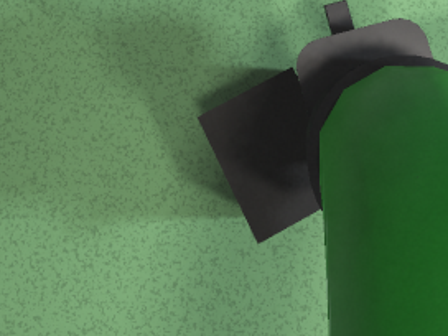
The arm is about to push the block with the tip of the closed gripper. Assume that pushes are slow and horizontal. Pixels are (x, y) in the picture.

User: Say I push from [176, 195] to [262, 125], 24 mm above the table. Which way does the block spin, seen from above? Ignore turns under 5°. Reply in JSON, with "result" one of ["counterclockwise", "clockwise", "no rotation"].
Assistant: {"result": "clockwise"}

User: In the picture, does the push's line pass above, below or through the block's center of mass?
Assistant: Above it

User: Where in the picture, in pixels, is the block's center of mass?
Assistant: [277, 146]
